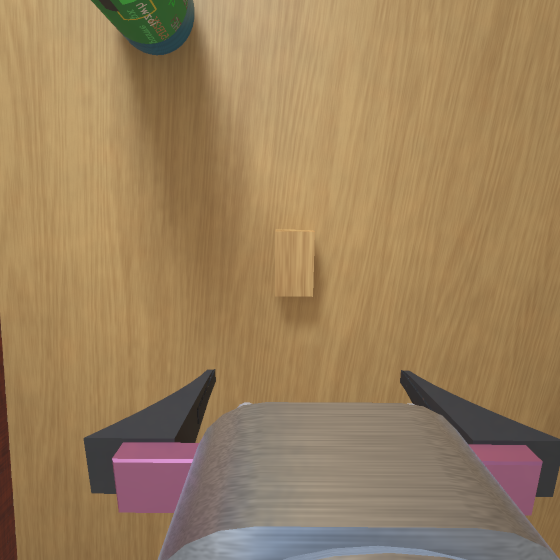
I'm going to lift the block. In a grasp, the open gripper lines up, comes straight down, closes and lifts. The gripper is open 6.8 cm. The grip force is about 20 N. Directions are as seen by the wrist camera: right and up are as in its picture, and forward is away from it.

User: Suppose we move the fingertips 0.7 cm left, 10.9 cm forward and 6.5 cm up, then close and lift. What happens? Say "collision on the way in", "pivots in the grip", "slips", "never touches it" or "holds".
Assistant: holds
